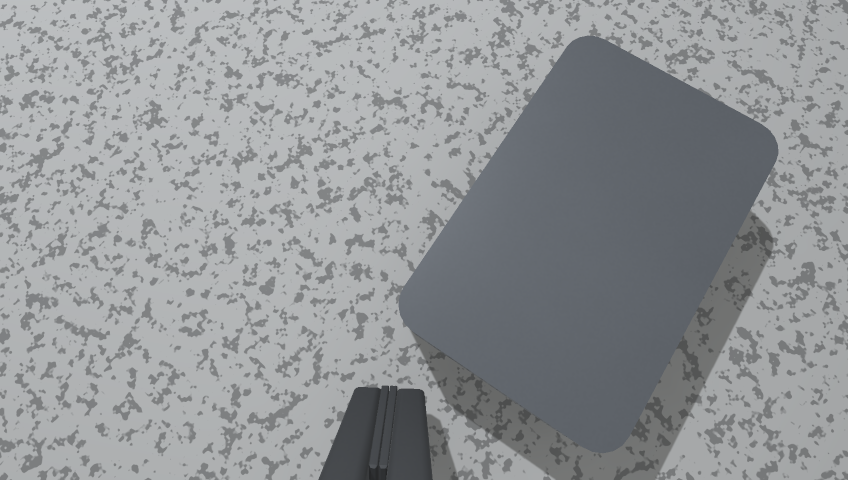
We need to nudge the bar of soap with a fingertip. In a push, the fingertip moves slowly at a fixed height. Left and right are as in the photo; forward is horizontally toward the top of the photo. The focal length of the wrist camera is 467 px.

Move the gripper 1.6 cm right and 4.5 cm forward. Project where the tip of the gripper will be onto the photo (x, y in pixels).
(450, 229)

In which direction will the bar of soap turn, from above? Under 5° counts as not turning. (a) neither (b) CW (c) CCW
b

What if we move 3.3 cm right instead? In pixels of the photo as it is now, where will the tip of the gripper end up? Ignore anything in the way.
(521, 401)
